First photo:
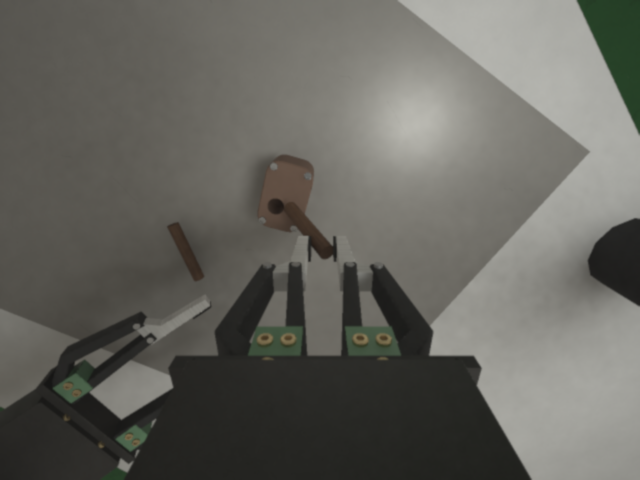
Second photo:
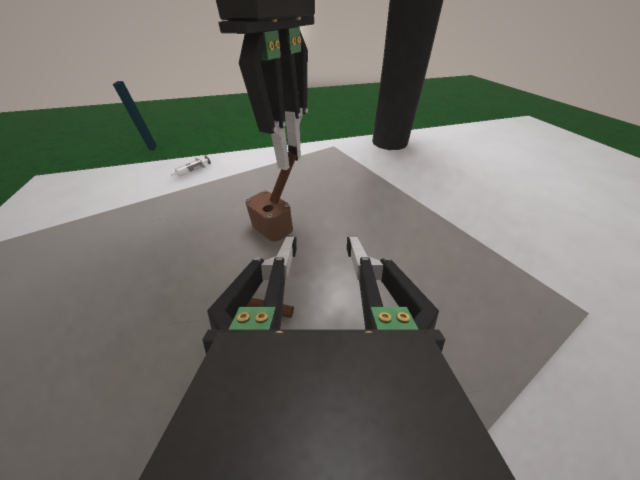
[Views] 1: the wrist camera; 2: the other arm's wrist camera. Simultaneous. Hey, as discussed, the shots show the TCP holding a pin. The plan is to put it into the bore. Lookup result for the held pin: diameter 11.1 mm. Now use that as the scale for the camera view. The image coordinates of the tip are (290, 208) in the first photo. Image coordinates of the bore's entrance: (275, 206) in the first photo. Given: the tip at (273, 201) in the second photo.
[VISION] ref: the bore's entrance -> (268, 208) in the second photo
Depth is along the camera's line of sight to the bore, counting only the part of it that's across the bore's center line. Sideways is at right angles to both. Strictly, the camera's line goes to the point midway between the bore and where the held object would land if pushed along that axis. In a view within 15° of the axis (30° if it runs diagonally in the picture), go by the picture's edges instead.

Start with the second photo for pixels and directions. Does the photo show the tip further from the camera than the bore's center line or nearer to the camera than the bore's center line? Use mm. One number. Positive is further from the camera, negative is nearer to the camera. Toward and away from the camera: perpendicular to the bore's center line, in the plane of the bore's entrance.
8.6
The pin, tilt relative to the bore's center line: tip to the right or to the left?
Left
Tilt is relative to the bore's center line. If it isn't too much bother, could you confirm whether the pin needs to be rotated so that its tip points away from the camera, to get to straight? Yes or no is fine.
Yes
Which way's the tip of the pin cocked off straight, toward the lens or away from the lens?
Toward
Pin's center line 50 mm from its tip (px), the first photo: (319, 243)
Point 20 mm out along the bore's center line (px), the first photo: (272, 214)
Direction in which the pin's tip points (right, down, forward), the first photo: [-0.47, -0.56, 0.68]
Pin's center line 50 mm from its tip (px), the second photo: (288, 163)
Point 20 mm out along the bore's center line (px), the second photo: (265, 194)
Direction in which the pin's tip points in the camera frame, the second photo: [-0.43, 0.81, 0.40]
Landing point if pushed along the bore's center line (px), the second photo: (274, 203)
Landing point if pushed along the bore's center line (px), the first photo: (290, 206)
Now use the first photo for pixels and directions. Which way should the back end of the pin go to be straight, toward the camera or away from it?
Toward the camera, by 3°.
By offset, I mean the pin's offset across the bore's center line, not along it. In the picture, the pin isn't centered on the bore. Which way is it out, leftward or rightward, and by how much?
Rightward, 11.1 mm
